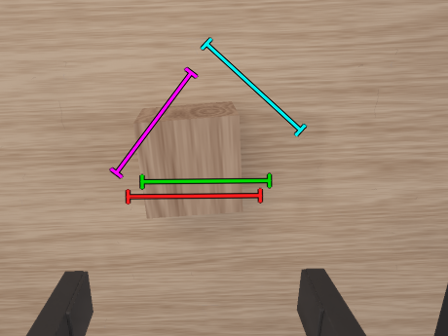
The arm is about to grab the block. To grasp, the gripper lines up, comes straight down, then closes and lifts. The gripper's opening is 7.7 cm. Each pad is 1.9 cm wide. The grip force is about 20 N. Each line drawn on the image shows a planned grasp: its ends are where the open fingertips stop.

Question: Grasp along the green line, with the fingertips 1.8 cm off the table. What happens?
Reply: It's held firmly, and lifts cleanly.
